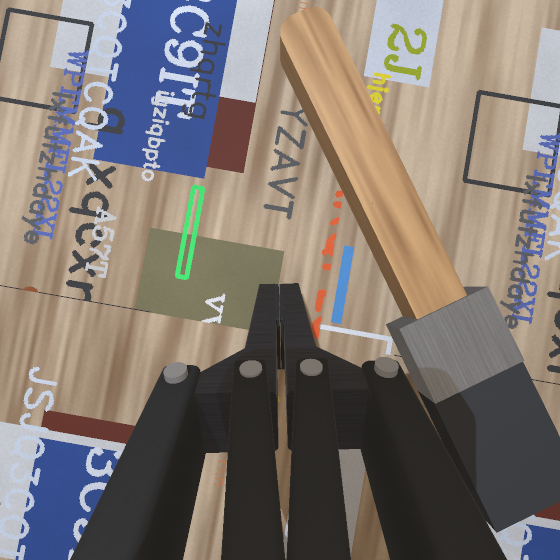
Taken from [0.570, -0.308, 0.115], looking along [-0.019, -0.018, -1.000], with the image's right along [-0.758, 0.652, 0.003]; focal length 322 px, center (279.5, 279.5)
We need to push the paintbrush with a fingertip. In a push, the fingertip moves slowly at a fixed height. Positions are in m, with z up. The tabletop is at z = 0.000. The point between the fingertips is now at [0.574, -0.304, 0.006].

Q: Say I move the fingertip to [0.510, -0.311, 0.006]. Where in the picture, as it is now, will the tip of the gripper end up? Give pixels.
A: [406, 166]

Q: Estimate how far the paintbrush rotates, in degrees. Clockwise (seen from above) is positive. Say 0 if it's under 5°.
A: 19

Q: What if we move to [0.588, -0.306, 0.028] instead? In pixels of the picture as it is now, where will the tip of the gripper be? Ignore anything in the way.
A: [232, 337]

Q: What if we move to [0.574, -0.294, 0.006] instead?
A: [298, 328]
